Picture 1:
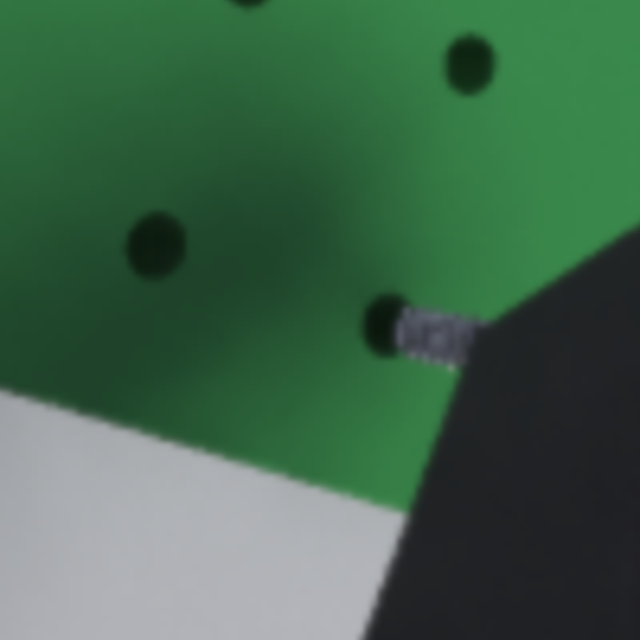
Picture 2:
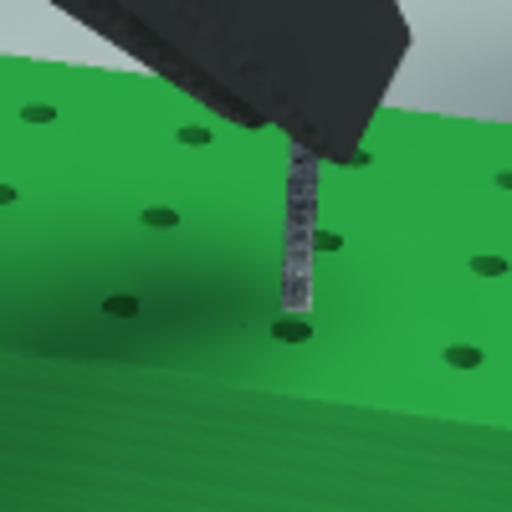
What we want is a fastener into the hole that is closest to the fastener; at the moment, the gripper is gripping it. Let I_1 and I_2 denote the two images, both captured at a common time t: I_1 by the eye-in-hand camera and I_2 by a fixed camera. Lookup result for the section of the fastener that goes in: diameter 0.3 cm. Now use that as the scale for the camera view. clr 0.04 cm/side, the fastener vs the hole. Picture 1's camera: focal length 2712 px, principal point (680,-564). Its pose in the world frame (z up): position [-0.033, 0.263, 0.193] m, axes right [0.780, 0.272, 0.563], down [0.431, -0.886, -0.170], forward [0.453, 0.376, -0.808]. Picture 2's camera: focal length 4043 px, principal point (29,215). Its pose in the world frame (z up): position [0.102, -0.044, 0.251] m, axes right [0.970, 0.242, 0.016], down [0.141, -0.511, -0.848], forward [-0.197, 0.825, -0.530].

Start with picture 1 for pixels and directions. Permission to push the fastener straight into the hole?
Yes. It's lined up and straight, so guide it straight in.
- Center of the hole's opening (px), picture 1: (389,325)
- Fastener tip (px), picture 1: (415,332)
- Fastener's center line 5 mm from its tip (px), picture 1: (456,341)
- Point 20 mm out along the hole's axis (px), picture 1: (561,359)
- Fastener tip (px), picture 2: (295,305)
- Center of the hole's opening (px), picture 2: (291,330)
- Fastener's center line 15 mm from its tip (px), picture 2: (303,170)
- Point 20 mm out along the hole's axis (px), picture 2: (302,150)
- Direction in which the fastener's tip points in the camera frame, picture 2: [-0.02, 0.85, 0.53]
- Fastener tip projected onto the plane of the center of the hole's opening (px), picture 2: (293,331)
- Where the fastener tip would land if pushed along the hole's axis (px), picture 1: (392,328)
